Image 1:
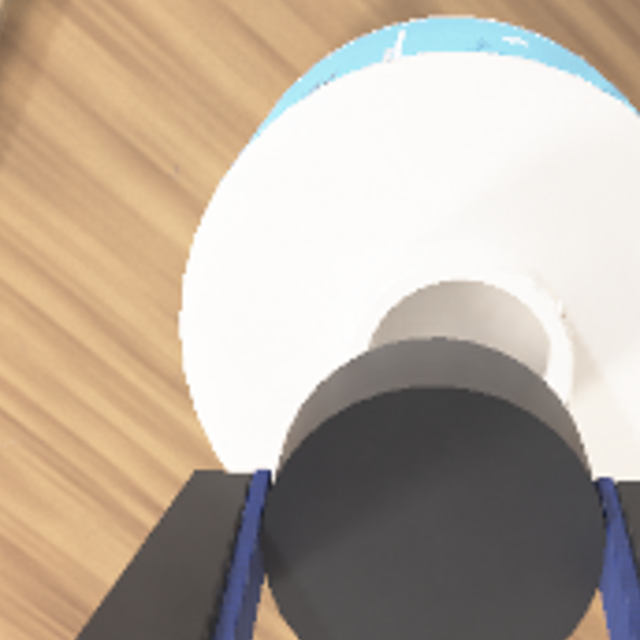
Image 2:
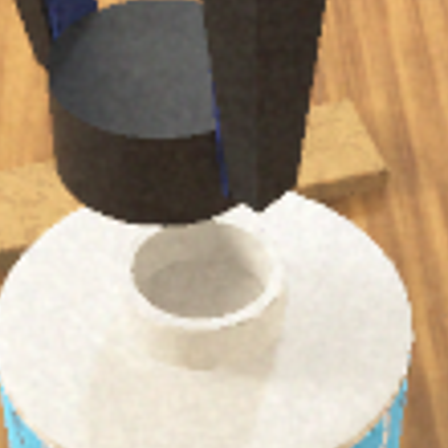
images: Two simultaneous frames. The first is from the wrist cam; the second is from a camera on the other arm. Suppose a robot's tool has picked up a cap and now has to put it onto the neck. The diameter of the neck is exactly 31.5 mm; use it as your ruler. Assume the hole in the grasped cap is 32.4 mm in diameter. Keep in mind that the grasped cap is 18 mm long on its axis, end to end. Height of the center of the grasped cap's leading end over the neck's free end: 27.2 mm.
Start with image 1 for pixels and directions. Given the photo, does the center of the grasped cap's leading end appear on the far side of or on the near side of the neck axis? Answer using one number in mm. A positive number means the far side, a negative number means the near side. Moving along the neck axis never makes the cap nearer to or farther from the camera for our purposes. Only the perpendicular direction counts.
5

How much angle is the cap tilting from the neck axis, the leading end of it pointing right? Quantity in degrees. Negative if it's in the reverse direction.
0
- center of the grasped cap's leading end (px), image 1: (433, 485)
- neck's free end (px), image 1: (459, 373)
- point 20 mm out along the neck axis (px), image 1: (463, 425)
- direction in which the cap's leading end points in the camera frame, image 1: [0.00, -0.41, 0.91]
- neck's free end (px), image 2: (201, 268)
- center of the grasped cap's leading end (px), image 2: (163, 154)
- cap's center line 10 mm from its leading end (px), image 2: (161, 106)
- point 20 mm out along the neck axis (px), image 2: (199, 183)
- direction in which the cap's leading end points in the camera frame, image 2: [0.00, 0.61, 0.79]
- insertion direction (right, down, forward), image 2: [0.01, 0.60, 0.80]
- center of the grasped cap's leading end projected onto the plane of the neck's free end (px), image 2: (168, 272)
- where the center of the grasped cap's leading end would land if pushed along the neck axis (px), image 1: (432, 407)
